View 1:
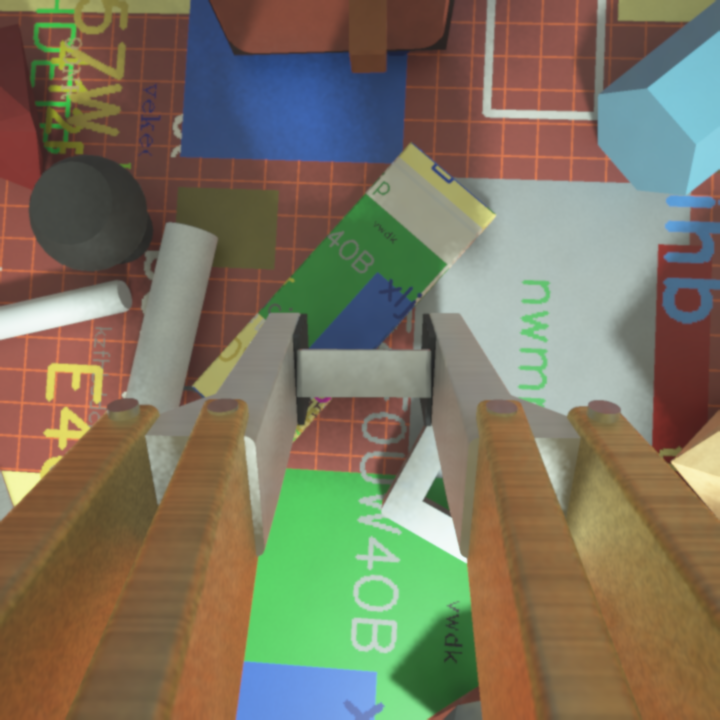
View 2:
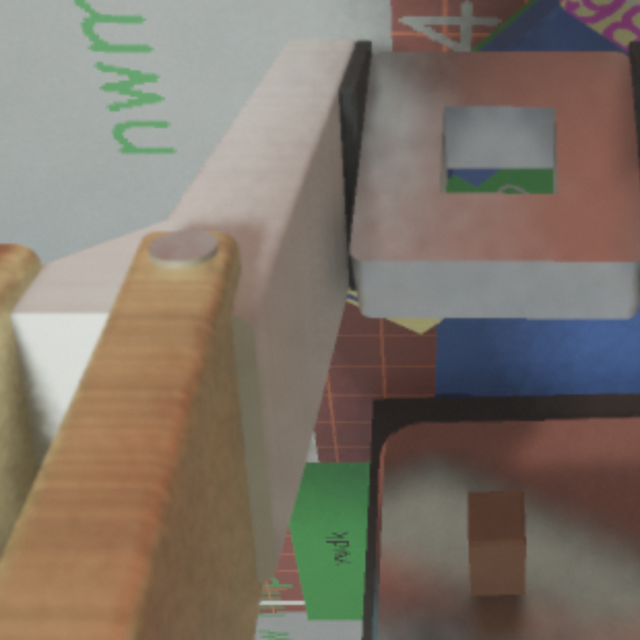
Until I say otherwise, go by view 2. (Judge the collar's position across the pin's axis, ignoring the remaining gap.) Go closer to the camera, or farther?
Closer.

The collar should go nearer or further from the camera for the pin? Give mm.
Nearer, 5 mm.

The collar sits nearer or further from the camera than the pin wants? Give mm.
Further, 5 mm.

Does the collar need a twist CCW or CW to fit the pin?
It needs a 2° twist CCW.

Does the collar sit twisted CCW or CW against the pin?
It sits twisted 2° CW.

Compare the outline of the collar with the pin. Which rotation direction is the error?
Clockwise

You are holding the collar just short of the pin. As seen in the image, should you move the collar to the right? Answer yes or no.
No
